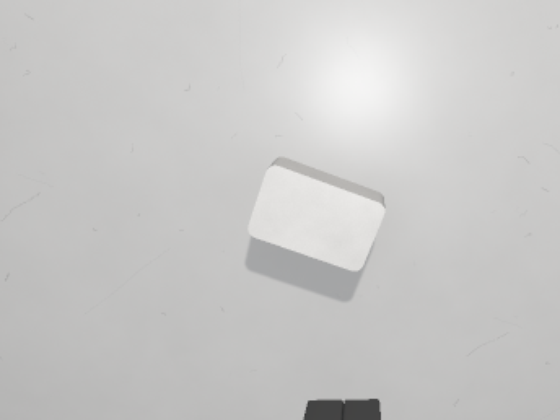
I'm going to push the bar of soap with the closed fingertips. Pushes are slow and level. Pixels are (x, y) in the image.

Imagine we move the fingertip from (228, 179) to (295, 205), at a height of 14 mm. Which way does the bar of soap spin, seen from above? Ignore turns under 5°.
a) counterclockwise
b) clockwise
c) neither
c
